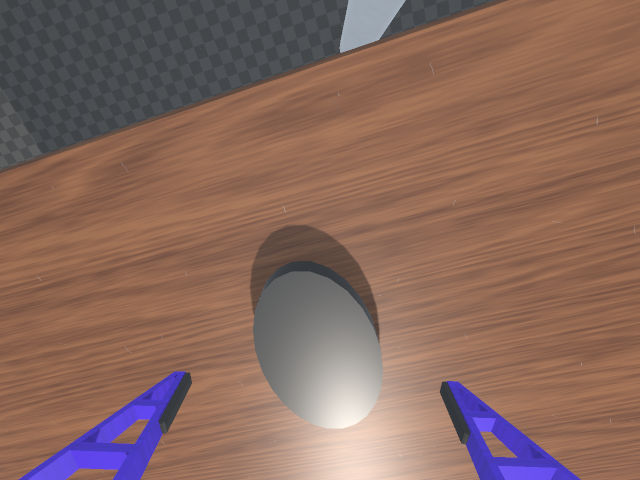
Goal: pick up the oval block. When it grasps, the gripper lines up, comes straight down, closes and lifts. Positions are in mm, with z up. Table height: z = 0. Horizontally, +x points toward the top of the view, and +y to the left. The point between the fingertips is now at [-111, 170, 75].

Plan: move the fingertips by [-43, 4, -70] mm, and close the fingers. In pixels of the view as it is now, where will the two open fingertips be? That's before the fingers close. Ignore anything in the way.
[243, 337] and [382, 342]

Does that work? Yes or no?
Yes

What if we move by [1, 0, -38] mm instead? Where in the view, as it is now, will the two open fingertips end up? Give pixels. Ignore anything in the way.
[225, 310] and [410, 316]

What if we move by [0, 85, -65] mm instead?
[90, 281] and [245, 286]
